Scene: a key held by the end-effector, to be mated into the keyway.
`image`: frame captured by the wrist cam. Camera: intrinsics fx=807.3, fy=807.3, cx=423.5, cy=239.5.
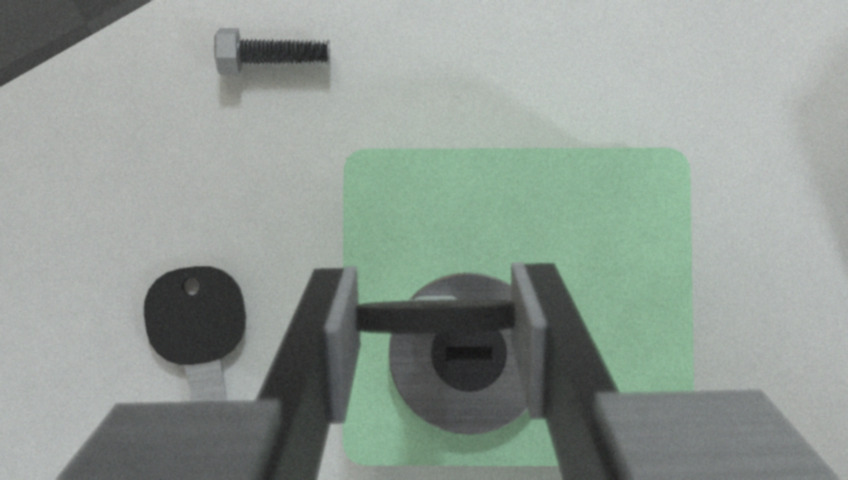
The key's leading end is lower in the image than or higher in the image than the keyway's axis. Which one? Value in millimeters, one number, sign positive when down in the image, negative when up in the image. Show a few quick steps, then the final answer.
Tip at [429, 302], keyway at [469, 353]
Gap along the axis ≈ 2.3 mm
Pushed straight in, it lands at [430, 301]
Its miss has a component of 51.7 px up in the image
Scale that way ≈ 5.27 px/mm
Offset = 51.7 / 5.27 = 9.8 mm
Final answer: -9.8
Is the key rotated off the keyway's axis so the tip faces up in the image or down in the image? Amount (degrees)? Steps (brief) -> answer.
Tip at [429, 302]
30 mm back along its center line: [433, 311]
If it were straight, that would be at [428, 308]
The difference has a component of 2.8 px down in the image
At about 6.65 px/mm, that's 2.8 / 6.65 = 0.4 mm
Its back end leans asin(0.4 / 30) = 1° that way, so its tip points up in the image
Final answer: 1 degree up
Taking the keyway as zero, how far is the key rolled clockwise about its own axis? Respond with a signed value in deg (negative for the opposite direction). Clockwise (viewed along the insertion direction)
-1
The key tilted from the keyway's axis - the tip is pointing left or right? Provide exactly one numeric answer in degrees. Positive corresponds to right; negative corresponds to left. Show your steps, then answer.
Tip at [429, 302]
30 mm back along its center line: [433, 311]
If it were straight, that would be at [428, 308]
The difference has a component of 4.8 px right
At about 6.63 px/mm, that's 4.8 / 6.63 = 0.7 mm
Its back end leans asin(0.7 / 30) = 1° that way, so its tip points left
Final answer: -1
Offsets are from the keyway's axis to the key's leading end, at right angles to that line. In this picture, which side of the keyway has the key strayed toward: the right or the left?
It has strayed toward the left.
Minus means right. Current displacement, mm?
7.4 mm
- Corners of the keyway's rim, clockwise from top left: [445, 346], [492, 346], [492, 360], [445, 360]
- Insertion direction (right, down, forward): [0.01, 0.04, 1.00]
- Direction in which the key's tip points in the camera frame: [-0.01, 0.03, 1.00]
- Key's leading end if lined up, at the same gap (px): [469, 354]
